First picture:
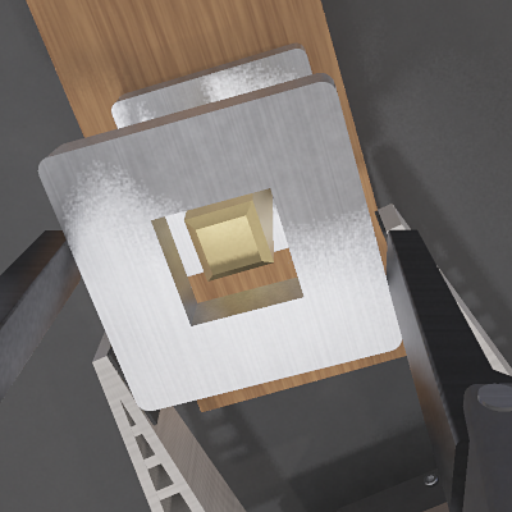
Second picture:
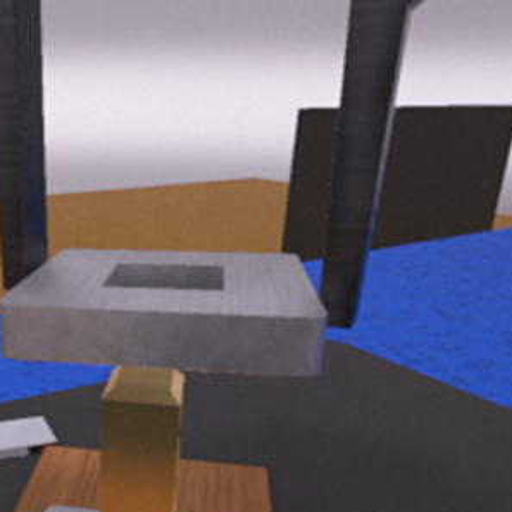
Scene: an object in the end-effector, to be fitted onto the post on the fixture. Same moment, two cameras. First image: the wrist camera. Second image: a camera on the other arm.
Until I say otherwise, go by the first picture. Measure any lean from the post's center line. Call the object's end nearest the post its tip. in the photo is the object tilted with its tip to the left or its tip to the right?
right
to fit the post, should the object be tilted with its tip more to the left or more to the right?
left
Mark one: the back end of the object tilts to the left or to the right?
left
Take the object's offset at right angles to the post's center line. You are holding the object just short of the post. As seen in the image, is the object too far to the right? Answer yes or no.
Yes
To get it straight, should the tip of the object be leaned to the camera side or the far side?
Lean it 1.6° to the camera side.
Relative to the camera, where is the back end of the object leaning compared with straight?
Toward the camera
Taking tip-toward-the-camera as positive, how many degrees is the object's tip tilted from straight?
-1.6 degrees
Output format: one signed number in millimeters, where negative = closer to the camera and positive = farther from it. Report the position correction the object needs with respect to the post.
6
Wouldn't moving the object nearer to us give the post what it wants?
No
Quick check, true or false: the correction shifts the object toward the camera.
False
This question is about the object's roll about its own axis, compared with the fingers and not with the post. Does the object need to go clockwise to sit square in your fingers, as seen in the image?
Yes
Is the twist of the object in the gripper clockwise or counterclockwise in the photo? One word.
counterclockwise
